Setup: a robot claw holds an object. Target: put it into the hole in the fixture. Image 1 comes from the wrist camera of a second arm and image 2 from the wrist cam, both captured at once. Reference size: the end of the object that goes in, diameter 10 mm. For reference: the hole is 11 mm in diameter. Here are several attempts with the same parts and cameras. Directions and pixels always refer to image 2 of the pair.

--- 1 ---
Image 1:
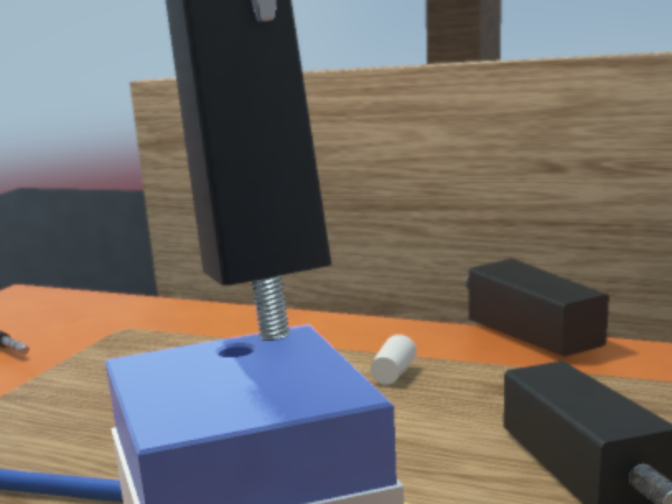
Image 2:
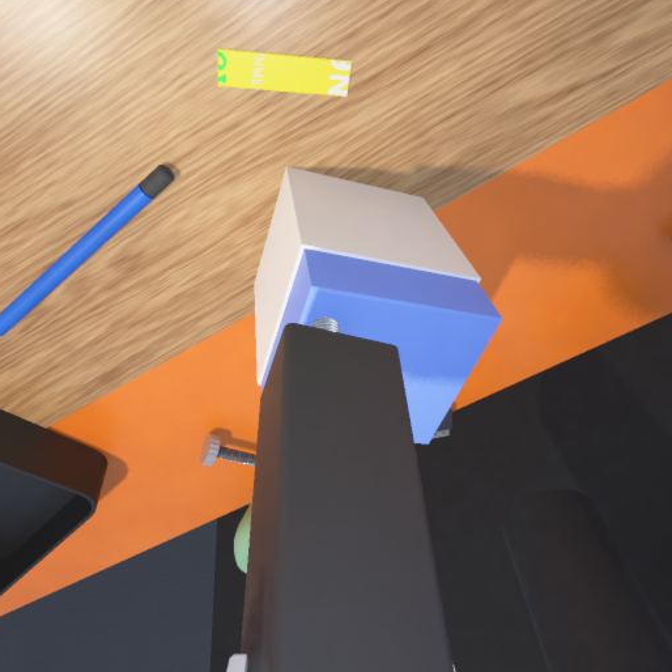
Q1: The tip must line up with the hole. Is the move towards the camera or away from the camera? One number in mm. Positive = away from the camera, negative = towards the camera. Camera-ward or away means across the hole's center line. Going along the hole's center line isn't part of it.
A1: 14.0
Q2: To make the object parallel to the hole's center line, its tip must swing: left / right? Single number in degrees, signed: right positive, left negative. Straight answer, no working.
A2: -6
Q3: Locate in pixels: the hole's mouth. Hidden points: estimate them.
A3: [323, 358]
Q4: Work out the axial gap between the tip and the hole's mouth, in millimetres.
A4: 0.7 mm

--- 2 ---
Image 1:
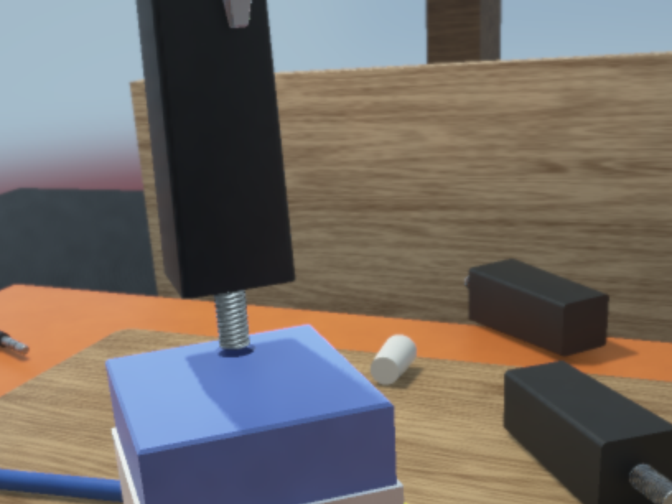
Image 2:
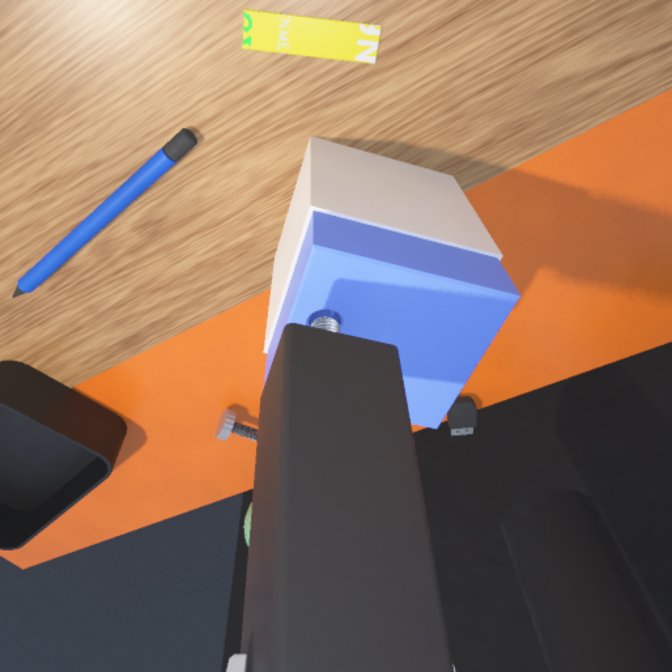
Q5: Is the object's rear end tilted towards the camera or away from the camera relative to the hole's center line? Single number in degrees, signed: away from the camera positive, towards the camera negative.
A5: 0
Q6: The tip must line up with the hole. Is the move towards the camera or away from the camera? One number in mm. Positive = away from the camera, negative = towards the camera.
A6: 0.0
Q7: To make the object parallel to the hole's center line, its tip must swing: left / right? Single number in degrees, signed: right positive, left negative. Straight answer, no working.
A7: 0
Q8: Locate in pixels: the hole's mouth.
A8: [324, 324]
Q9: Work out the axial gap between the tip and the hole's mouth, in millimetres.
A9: 1.7 mm

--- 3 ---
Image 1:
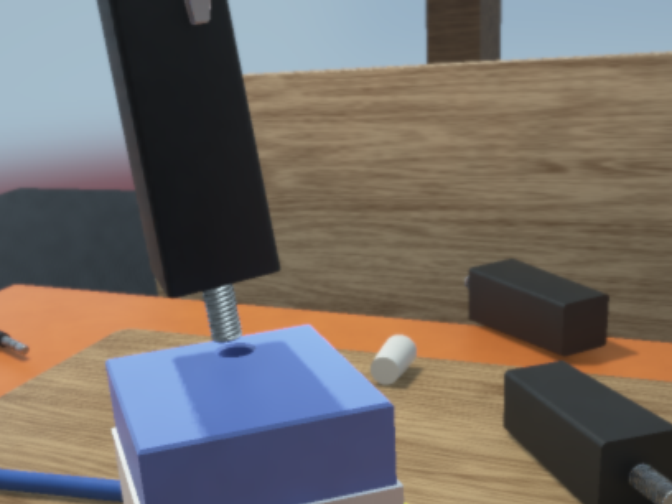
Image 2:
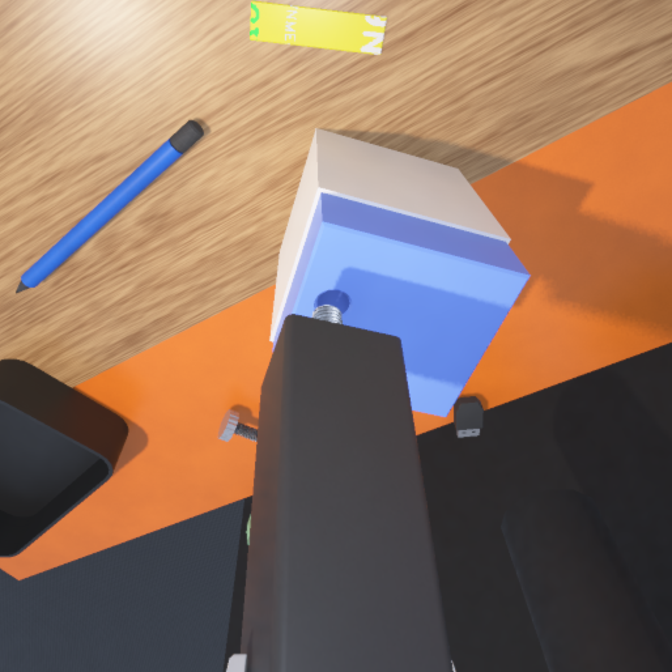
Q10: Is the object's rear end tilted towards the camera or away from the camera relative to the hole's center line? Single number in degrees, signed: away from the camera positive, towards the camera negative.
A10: 5
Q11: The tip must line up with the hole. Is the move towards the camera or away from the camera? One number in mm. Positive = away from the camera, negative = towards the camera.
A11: -1.0
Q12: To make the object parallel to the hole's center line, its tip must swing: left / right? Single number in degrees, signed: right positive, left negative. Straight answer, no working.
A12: -1
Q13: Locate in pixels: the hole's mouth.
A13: [333, 305]
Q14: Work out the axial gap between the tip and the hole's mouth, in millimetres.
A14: 4.0 mm
